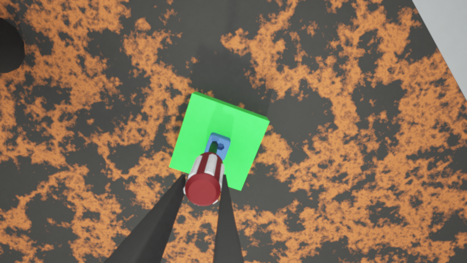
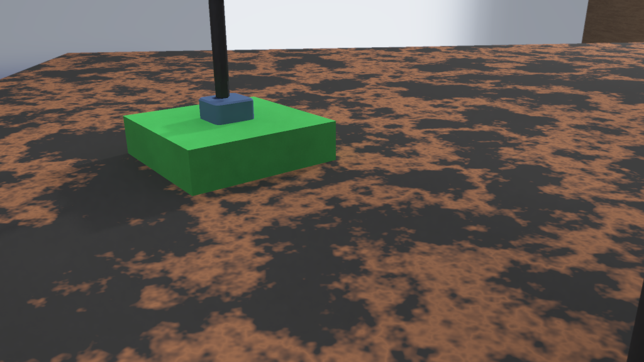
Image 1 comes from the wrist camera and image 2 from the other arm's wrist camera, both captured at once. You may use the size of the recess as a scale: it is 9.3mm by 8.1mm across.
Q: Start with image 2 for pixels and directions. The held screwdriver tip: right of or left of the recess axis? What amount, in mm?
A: right, 2.4 mm
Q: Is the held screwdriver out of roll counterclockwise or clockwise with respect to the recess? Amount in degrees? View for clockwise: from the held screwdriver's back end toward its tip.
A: Unclear from this view: probably between 8° counterclockwise and 40° counterclockwise. I'd look again from closer, or from another side.
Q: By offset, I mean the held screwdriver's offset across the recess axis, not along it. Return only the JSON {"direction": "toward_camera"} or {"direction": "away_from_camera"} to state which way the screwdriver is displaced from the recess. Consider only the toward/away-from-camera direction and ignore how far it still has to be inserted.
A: {"direction": "toward_camera"}
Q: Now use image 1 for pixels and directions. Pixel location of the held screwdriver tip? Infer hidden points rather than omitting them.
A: x=214, y=144
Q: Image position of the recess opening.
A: x=220, y=146
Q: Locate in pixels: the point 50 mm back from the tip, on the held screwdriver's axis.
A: x=210, y=161
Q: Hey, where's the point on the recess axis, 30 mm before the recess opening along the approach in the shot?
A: x=218, y=156
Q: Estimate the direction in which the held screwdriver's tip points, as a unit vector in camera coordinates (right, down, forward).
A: [0.00, -0.26, 0.97]
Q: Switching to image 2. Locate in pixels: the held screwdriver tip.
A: x=222, y=97
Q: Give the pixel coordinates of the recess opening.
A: x=218, y=97
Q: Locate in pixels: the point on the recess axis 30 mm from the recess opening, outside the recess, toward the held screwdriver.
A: x=215, y=47
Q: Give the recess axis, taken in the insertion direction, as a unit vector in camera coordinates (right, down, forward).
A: [0.00, 0.94, 0.35]
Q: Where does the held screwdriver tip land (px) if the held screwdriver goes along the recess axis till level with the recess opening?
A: x=223, y=100
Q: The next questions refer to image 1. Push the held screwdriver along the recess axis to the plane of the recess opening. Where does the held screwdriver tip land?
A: x=214, y=143
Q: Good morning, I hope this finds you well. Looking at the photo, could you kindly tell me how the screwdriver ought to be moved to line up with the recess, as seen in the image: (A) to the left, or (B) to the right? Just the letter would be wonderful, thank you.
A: B
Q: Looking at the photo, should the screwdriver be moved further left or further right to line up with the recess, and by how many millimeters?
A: Further right, 7.3 mm
